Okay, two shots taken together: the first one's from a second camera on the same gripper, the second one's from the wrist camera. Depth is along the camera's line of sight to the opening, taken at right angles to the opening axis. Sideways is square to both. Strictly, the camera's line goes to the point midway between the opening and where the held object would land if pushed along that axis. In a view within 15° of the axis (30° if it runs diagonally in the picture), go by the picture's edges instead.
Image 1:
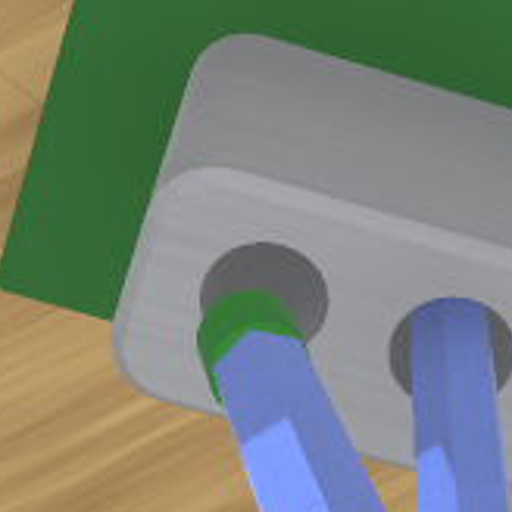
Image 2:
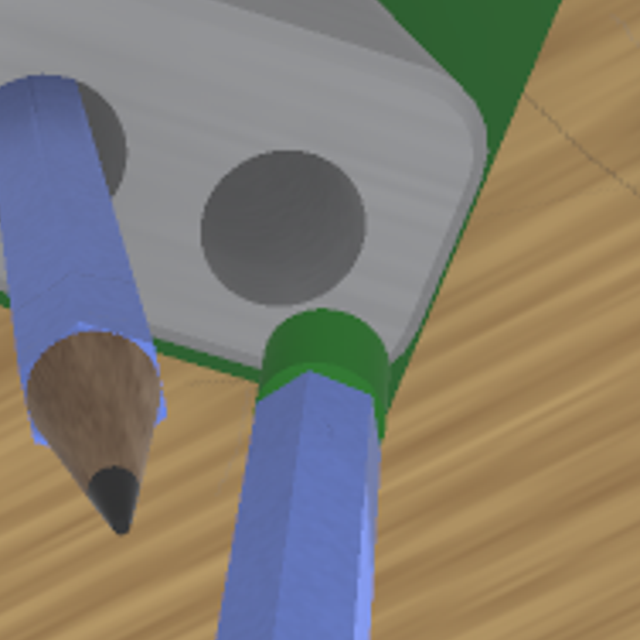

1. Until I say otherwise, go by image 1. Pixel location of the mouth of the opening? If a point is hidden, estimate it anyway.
(264, 300)
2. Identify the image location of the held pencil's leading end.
(243, 331)
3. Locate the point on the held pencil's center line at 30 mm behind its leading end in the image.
(313, 497)
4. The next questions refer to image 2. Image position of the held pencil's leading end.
(326, 356)
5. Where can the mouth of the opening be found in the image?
(283, 229)
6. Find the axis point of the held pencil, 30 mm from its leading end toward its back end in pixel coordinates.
(296, 620)
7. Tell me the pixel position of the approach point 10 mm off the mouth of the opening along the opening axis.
(308, 277)
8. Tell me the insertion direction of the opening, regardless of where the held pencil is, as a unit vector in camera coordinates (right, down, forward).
[0.00, -0.28, 0.96]
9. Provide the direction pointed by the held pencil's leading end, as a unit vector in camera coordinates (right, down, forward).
[0.25, -0.38, 0.89]
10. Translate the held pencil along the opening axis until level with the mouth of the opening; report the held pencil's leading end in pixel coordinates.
(290, 284)
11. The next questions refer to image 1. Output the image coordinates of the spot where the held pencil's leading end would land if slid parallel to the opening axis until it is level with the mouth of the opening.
(255, 259)
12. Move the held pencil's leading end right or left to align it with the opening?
Right
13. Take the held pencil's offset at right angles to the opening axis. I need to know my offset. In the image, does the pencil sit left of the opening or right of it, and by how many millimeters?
Left of it, 1.5 mm
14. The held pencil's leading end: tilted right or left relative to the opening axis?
Left
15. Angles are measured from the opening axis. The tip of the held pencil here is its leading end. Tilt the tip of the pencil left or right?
Right
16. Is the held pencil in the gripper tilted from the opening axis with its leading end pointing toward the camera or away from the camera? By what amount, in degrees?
Away, 9 deg
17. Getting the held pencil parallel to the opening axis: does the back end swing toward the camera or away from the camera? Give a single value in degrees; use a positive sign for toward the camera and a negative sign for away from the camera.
-9
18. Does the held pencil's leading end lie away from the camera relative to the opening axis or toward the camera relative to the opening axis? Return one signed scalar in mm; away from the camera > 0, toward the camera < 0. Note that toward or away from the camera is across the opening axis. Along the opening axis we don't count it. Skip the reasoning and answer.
-4.3
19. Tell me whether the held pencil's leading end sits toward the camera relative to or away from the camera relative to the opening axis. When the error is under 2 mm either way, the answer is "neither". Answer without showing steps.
Toward
